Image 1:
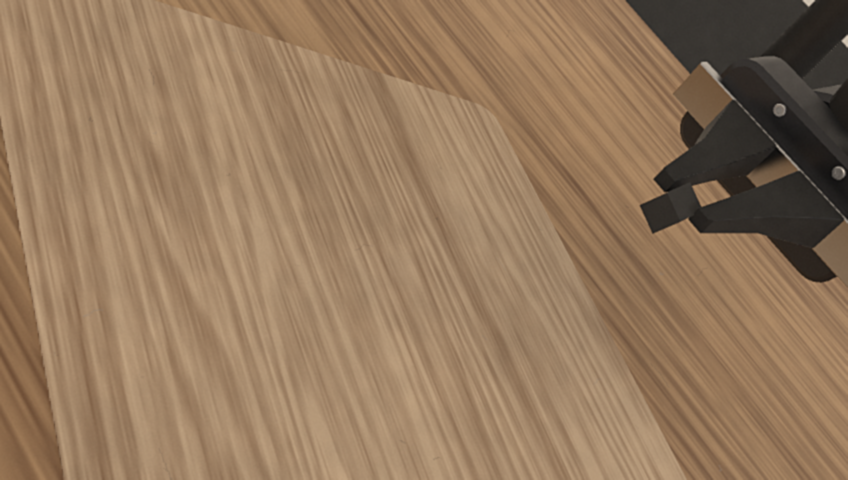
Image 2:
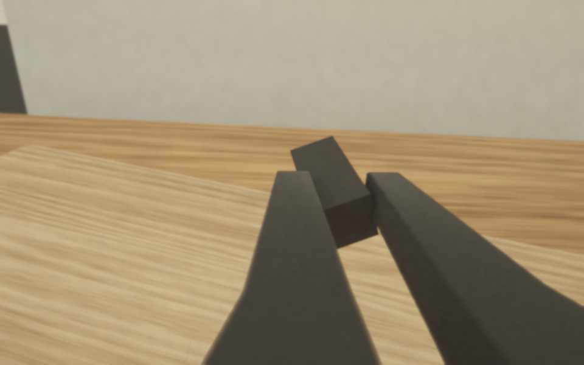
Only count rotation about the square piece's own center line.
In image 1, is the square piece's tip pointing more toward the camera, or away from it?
Toward
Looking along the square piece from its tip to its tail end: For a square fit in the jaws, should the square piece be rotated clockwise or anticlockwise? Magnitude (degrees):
Anticlockwise, 19.3 deg
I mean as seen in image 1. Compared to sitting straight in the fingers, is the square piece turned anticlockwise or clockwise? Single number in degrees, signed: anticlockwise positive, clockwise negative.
-19.3
